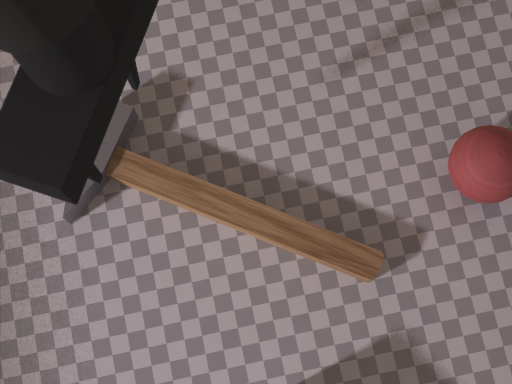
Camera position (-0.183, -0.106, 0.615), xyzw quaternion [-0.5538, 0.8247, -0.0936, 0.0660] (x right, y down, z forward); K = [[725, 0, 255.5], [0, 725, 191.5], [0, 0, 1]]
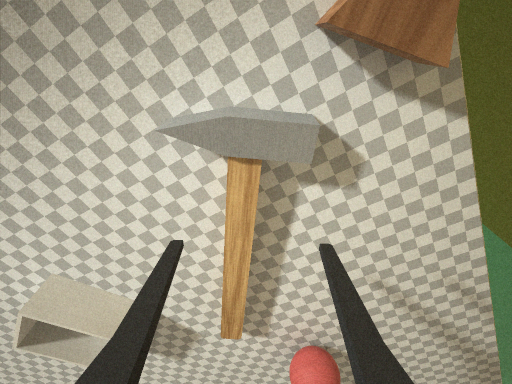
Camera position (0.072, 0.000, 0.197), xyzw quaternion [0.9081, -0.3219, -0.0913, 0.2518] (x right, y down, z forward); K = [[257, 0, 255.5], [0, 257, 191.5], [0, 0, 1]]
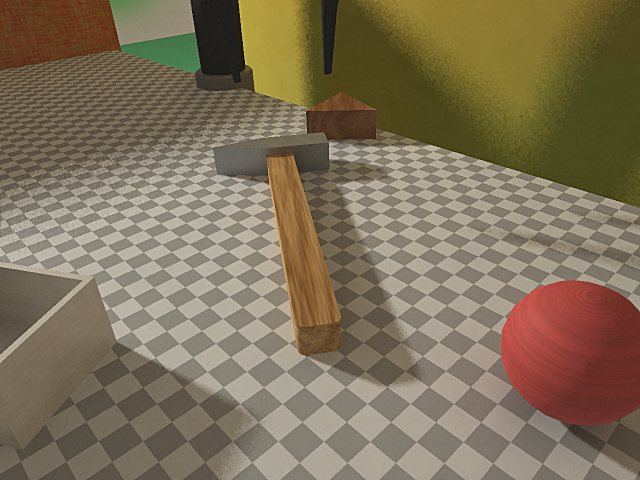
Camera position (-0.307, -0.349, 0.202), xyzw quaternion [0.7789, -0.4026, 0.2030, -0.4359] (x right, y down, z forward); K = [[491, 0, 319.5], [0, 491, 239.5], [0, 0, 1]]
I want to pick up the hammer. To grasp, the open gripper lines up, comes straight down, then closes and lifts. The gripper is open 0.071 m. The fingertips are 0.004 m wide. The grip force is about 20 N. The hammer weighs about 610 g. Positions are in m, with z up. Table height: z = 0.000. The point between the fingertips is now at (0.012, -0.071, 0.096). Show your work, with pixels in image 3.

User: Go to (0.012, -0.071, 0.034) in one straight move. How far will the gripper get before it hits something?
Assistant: Path of the gripper's tip: (283, 77) to (288, 147)
Height above the table: 0.096 m to 0.034 m
Nothing is in the way.
Answer: All the way
